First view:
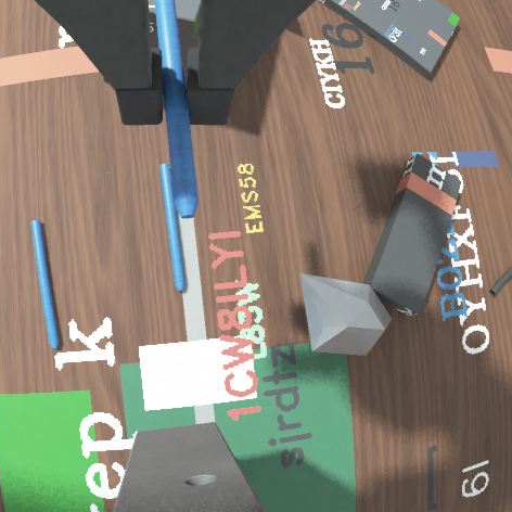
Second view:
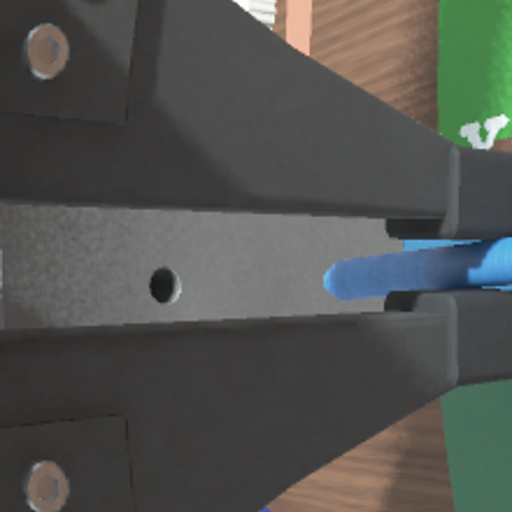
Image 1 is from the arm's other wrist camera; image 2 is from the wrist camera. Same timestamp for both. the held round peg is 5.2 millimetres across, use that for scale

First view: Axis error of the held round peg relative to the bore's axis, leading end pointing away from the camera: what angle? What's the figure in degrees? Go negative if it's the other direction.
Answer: -1
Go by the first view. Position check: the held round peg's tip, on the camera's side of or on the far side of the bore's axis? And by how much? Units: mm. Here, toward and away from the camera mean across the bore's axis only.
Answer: Far side, 3.2 mm
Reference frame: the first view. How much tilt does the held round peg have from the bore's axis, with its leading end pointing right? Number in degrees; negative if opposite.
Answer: -2
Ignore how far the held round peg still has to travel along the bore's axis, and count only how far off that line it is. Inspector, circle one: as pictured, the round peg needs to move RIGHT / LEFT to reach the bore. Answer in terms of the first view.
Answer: Left
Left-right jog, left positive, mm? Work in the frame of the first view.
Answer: 4.4 mm
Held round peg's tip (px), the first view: (187, 216)
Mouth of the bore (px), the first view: (200, 479)
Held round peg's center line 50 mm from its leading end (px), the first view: (167, 27)
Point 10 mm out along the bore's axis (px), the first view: (194, 433)
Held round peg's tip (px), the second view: (331, 281)
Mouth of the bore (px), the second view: (165, 285)
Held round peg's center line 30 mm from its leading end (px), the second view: (470, 265)
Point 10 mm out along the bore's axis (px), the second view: (186, 280)
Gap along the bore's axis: 54.1 mm
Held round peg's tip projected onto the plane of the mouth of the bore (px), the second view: (181, 312)
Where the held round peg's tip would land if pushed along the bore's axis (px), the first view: (221, 472)
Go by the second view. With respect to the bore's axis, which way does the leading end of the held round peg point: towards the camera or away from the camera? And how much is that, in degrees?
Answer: Towards, 1°
